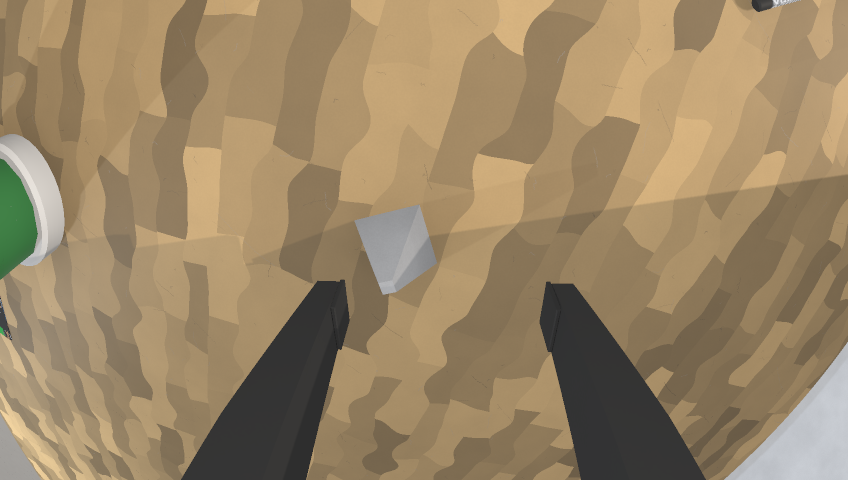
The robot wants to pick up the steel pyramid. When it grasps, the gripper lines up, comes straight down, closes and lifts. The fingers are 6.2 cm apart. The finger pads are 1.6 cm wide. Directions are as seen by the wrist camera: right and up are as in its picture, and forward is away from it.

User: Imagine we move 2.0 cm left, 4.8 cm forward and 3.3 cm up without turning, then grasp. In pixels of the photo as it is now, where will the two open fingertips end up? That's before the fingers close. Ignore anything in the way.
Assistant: [321, 208] and [466, 209]

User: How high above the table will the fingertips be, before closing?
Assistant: 2.0 cm

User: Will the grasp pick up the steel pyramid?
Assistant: No
